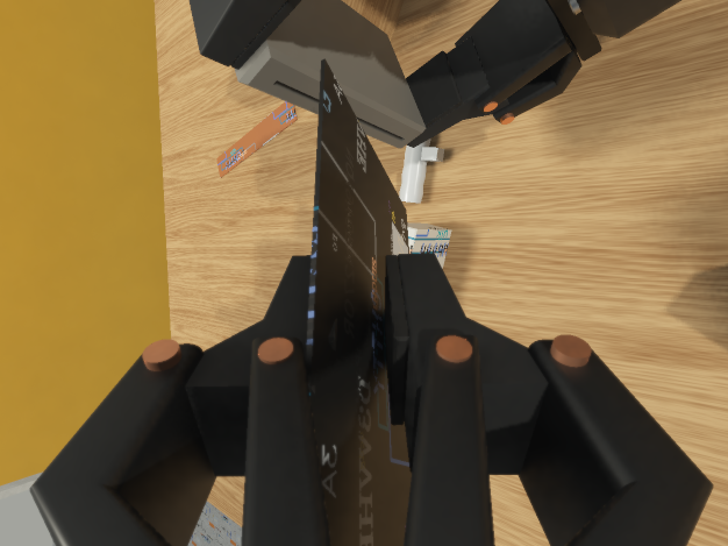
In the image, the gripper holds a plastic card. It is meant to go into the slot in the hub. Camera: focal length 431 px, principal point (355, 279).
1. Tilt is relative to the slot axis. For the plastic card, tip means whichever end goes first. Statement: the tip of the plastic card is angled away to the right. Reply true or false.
true

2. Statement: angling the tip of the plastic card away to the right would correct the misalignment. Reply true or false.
false

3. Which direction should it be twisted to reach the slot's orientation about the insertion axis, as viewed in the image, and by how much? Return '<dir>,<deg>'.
counterclockwise,21.0

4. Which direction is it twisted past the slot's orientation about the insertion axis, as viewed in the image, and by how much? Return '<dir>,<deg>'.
clockwise,21.0

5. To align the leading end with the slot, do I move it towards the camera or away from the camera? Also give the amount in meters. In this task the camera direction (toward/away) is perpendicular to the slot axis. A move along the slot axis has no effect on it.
0.0107 m away

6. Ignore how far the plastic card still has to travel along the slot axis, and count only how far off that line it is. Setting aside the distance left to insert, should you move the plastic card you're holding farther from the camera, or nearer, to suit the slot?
Farther

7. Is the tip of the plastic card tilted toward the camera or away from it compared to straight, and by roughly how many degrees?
Away from the camera, 15.9°

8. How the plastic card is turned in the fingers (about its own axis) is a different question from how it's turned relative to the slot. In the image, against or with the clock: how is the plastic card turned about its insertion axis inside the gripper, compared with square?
against the clock

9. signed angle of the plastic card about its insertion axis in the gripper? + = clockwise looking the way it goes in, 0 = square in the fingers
-21.9°
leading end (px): (372, 149)
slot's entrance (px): (350, 116)
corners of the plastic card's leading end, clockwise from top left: (324, 65), (328, 63), (405, 207), (402, 207)
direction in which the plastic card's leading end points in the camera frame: [0.00, -0.89, 0.46]
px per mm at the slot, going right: 3.5
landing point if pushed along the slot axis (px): (350, 89)
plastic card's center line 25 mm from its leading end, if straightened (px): (405, 239)
